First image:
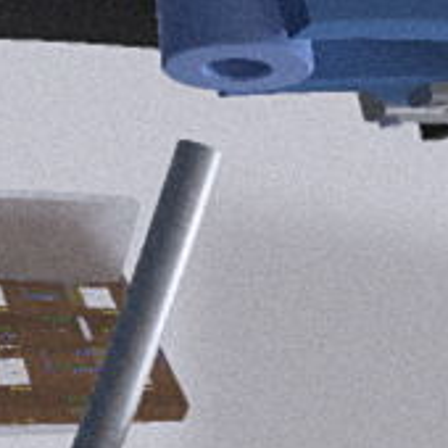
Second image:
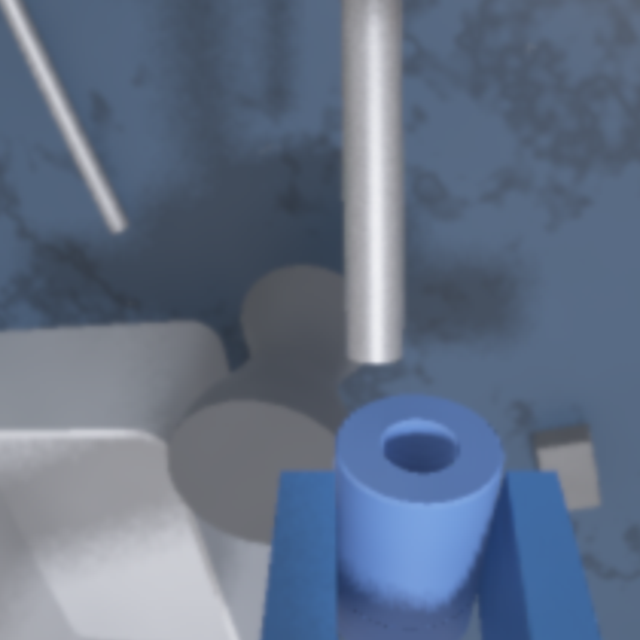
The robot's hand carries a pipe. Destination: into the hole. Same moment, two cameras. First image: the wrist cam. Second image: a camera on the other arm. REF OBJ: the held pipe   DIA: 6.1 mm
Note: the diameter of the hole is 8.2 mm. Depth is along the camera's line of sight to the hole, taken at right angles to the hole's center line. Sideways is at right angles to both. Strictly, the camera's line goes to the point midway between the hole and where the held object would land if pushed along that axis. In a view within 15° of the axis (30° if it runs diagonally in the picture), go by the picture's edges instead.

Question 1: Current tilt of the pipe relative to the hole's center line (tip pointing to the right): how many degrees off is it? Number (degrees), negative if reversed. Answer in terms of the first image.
+19

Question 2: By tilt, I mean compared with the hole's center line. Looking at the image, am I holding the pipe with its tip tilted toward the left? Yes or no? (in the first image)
No

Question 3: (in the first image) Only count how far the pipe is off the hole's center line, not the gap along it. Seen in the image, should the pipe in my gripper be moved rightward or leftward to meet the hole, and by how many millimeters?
Rightward, 5.4 mm

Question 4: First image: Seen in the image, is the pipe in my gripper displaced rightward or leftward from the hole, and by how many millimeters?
Leftward, 5.4 mm

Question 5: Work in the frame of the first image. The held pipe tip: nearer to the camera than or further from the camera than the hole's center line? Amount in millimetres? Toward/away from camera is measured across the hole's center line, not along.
Further, 3.8 mm

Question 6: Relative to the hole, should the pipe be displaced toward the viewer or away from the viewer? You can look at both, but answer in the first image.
Toward the viewer
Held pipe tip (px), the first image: (199, 150)
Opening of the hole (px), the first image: (237, 70)
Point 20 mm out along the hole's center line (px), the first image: (245, 226)
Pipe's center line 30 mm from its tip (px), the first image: (125, 368)
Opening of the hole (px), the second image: (420, 445)
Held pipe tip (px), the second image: (374, 354)
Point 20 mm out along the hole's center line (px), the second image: (436, 291)
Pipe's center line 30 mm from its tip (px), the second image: (372, 70)
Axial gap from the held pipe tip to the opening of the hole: 9.6 mm
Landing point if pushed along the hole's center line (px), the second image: (370, 423)
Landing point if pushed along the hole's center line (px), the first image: (195, 79)
